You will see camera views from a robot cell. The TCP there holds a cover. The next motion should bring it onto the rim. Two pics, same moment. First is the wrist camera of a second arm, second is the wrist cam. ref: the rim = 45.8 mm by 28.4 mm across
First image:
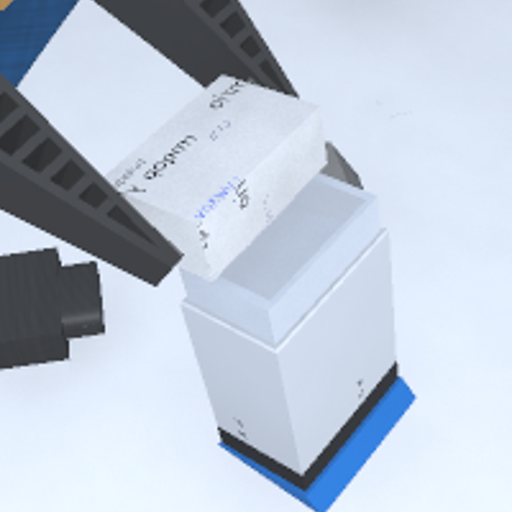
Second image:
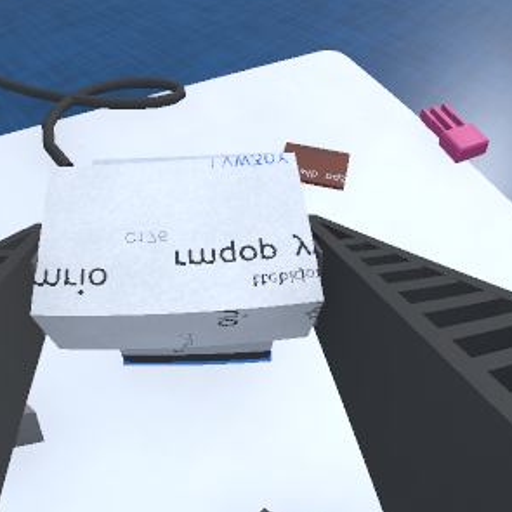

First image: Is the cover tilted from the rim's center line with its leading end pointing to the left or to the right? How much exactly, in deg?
0°
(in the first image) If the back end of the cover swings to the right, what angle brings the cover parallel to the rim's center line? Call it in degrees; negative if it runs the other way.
0
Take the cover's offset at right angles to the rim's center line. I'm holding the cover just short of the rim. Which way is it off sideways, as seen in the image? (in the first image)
Left.
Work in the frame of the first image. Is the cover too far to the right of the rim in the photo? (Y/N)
N
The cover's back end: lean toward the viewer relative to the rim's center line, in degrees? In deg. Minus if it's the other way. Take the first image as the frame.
0
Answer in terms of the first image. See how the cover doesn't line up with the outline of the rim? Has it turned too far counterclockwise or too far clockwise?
counterclockwise
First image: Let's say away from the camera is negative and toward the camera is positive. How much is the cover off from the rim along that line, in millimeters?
-14.3 mm
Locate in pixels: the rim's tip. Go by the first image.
(279, 230)
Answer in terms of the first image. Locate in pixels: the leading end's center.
(223, 200)
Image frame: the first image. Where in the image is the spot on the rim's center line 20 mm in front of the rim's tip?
(269, 169)
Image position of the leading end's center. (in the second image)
(179, 276)
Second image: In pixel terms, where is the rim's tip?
(183, 204)
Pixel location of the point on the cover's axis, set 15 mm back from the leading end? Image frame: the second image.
(174, 242)
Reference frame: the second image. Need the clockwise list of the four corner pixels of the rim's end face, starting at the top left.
(92, 159), (274, 152), (288, 253), (80, 259)
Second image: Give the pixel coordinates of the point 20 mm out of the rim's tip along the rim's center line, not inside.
(177, 150)
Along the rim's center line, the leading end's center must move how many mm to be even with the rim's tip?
1.1 mm
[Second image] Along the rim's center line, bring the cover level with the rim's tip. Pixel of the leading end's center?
(180, 278)
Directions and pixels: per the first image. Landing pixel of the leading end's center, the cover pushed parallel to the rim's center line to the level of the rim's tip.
(224, 203)
